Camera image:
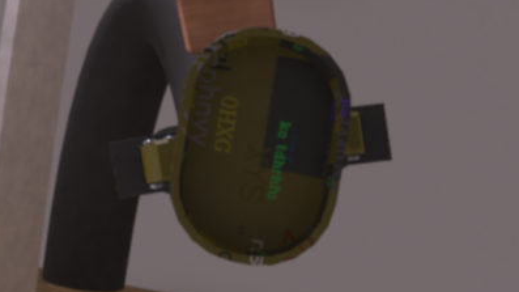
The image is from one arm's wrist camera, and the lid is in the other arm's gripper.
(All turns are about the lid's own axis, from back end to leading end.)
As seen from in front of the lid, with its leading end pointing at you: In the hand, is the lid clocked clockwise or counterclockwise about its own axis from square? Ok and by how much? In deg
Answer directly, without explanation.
18° clockwise
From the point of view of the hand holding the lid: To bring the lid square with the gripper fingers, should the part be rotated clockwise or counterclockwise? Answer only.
Clockwise
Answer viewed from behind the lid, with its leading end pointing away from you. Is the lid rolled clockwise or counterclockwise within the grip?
Counterclockwise
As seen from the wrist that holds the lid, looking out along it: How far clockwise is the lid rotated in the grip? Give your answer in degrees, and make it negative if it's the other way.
-18
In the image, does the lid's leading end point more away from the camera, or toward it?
Toward
